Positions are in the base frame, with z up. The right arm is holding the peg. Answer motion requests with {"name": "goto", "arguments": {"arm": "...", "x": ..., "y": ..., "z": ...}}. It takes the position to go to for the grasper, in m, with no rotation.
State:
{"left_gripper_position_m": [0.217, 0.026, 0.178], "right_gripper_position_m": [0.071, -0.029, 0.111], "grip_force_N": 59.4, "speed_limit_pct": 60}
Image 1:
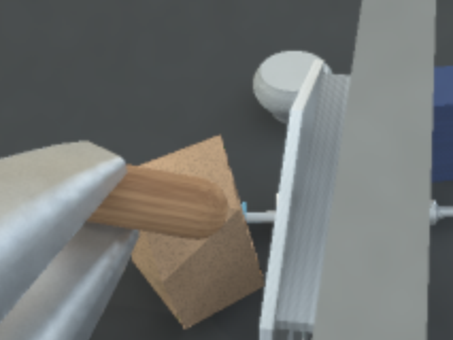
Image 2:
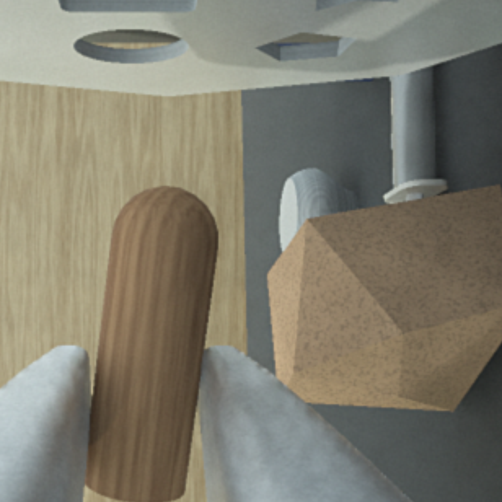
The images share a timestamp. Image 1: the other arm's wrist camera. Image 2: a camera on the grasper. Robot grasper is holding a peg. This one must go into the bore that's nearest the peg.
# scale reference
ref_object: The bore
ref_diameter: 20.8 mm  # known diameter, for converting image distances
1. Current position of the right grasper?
[0.071, -0.029, 0.111]
